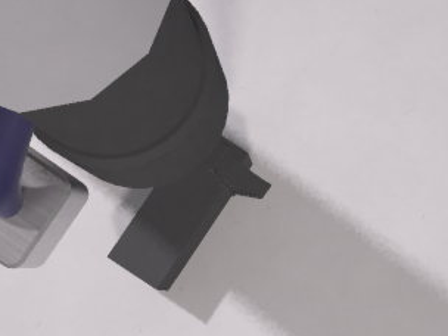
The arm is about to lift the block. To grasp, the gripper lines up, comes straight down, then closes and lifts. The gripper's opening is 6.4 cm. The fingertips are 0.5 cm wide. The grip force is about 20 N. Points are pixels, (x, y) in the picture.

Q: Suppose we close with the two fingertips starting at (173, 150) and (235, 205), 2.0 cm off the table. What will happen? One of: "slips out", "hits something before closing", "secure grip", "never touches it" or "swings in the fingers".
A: secure grip
